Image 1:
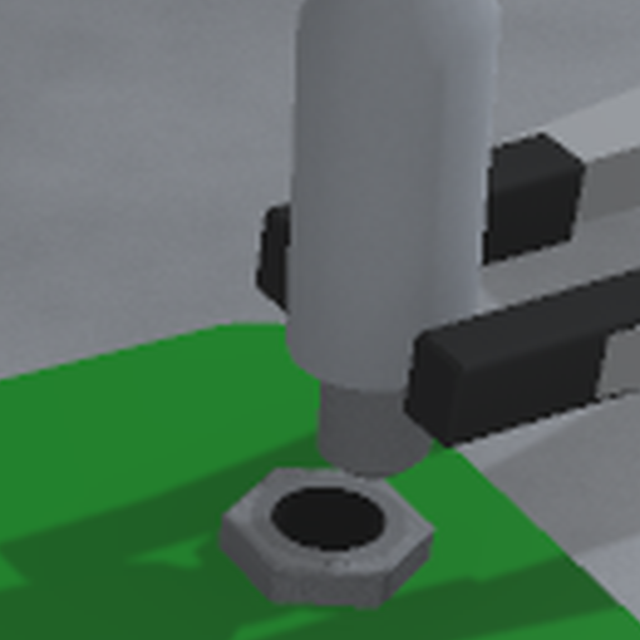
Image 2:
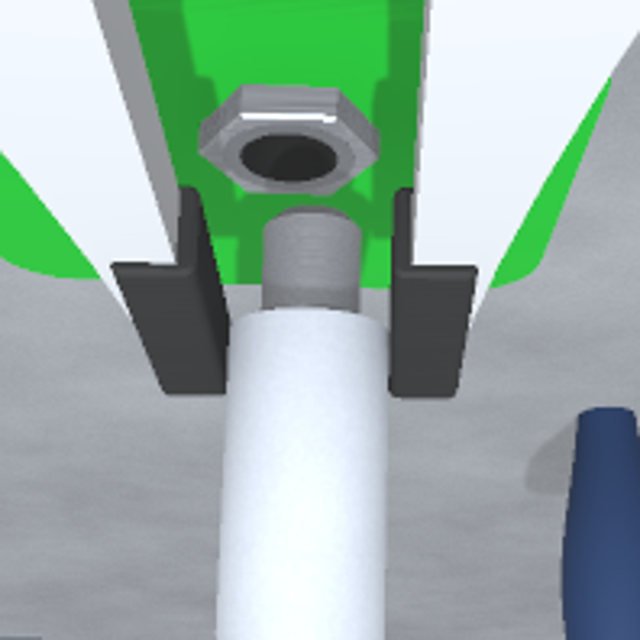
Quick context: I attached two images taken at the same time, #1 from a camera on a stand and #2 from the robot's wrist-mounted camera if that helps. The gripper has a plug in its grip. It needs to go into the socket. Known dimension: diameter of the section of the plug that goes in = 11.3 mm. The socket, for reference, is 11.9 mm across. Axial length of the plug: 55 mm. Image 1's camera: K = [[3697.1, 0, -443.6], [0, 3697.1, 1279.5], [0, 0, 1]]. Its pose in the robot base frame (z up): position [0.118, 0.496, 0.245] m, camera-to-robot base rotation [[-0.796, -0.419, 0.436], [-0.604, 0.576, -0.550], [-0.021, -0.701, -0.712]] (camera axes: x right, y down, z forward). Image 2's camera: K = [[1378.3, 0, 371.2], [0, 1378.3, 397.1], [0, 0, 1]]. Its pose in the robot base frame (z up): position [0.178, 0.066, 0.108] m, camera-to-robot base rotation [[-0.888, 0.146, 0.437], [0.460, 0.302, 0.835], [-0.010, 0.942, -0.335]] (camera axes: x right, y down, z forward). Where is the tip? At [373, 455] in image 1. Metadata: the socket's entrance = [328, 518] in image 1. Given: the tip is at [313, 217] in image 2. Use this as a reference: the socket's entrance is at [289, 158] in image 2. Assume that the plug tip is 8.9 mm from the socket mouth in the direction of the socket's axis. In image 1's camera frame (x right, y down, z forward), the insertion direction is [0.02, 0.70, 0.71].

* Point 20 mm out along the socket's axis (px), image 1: [354, 348]
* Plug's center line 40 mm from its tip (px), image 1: [393, 99]
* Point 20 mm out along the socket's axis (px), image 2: [283, 311]
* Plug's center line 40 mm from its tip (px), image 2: [302, 559]
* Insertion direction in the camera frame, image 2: [0.01, -0.94, 0.34]
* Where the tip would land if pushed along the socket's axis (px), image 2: [315, 150]
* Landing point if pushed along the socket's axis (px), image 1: [361, 529]

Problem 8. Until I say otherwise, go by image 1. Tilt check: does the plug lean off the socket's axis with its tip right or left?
Right

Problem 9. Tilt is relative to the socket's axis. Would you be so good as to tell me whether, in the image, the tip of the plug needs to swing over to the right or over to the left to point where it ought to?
It needs to swing 5° over to the left.

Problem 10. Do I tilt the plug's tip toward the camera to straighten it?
Yes.

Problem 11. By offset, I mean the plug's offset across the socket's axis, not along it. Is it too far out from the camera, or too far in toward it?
Too far in toward the camera, 1.3 mm.

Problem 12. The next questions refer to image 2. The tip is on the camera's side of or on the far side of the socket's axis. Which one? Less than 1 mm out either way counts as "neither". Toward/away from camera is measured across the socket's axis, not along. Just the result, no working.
Camera's side

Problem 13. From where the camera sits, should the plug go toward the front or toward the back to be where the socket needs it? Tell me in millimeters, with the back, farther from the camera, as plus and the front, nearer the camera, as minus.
+2.1 mm

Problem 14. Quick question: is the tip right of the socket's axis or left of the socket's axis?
Right
